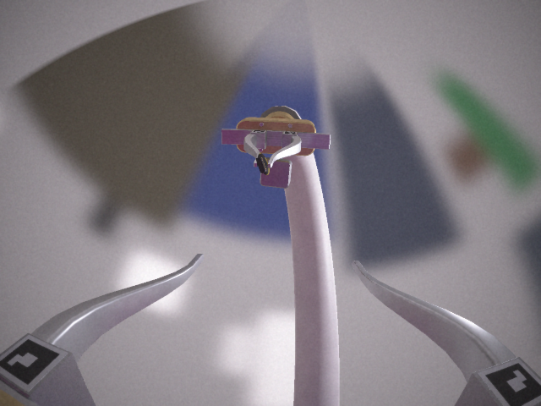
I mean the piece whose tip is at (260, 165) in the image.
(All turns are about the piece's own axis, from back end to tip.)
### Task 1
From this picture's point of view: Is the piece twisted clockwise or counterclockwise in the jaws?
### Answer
counterclockwise

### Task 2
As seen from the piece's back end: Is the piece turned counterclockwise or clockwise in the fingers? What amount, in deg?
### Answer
clockwise, 22°

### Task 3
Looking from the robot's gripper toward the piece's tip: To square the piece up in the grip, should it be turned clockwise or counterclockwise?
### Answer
counterclockwise
